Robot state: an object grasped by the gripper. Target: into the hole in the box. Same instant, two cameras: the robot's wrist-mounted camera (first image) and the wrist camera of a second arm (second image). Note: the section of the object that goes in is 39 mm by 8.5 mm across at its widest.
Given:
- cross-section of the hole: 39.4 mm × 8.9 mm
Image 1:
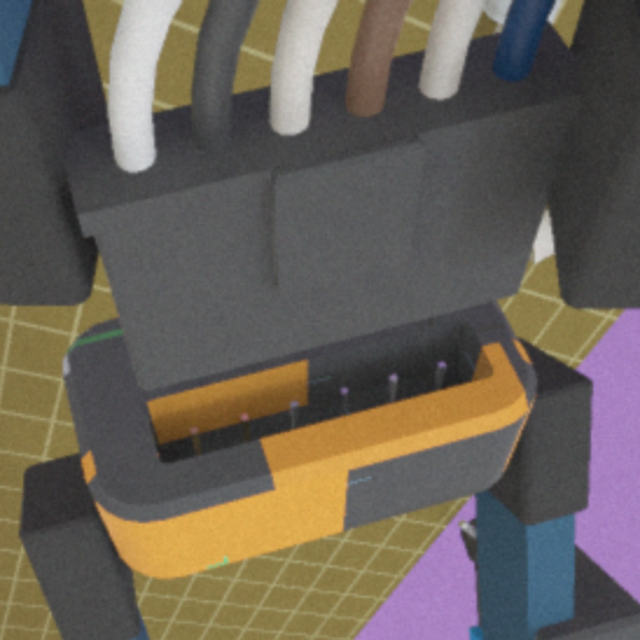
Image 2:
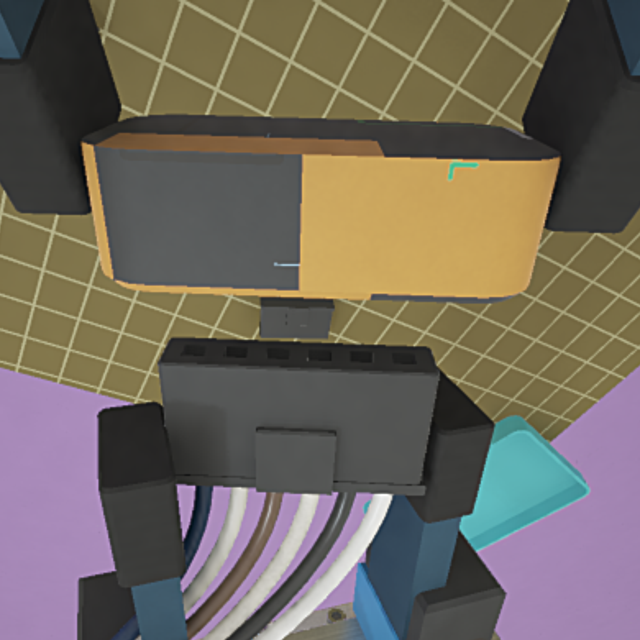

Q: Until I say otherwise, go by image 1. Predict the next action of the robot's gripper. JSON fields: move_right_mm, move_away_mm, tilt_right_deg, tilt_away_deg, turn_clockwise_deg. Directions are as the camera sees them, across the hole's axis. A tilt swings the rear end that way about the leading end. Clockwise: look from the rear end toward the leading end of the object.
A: {"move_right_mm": 0.0, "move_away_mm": 0.0, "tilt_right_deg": 0, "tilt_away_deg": 0, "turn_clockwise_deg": 0}
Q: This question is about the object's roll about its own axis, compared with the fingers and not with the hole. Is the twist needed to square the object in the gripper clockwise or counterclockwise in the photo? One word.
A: clockwise
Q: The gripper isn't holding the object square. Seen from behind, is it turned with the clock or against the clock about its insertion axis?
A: It's turned against the clock.
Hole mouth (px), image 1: [319, 389]
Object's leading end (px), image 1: [321, 312]
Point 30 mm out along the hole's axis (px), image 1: [325, 160]
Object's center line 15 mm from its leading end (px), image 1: [325, 186]
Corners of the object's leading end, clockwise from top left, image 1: [123, 328], [487, 236], [521, 295], [141, 394]
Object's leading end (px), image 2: [298, 354]
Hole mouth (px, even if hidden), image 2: [301, 270]
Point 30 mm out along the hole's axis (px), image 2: [296, 451]
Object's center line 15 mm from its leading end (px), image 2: [296, 438]
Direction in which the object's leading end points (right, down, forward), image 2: [0.02, -0.85, -0.53]
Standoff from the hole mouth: 12.5 mm
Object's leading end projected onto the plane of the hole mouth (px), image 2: [301, 270]
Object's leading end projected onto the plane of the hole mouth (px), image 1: [319, 389]
